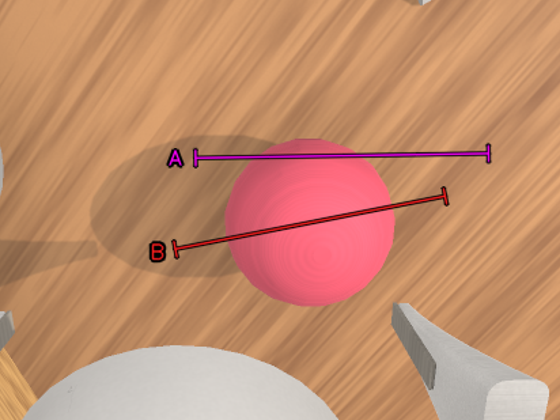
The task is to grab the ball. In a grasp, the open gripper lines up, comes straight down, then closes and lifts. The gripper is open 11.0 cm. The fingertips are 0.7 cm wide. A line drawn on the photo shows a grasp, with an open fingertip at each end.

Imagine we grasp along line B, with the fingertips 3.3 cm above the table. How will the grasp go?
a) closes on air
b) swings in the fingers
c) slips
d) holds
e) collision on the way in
d
